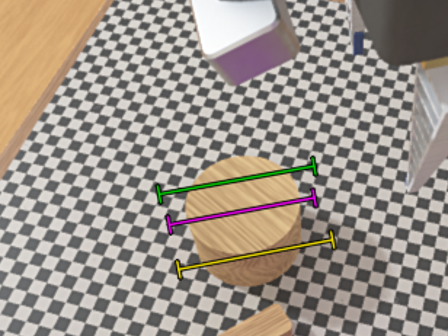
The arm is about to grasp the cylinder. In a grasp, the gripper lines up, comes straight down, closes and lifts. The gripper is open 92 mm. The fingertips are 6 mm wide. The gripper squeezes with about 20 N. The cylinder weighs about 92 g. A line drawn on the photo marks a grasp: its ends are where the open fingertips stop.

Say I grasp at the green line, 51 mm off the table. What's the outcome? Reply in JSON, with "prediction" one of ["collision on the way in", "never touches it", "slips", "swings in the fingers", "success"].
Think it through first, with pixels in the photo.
Open fingertips: (159, 194) and (314, 166)
Way in: clear.
Between the pads: nothing. They close 7 mm short of it.
Answer: {"prediction": "never touches it"}
